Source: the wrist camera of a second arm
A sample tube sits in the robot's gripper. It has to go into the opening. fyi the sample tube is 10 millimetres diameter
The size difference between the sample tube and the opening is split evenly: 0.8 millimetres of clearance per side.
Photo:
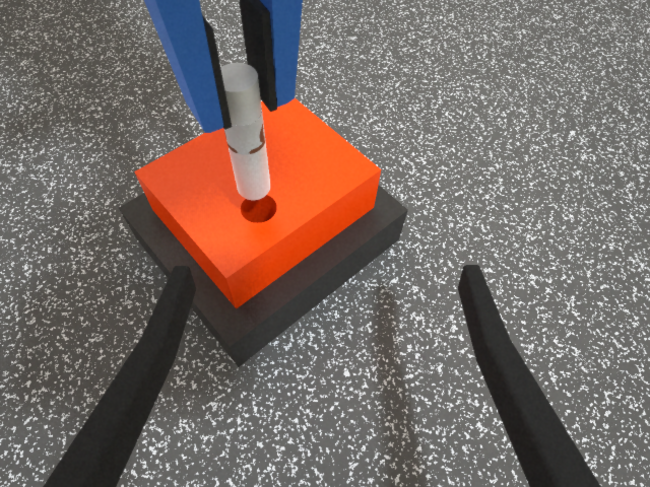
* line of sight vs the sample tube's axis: 39°
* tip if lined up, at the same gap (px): [255, 186]
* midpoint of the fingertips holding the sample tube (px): [241, 106]
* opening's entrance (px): [258, 207]
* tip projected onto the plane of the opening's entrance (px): [257, 209]
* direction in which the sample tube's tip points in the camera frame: [-0.02, 0.52, 0.85]
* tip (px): [254, 188]
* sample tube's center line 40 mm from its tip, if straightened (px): [236, 78]
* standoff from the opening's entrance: 11 mm
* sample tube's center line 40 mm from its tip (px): [235, 78]
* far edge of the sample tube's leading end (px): [252, 176]
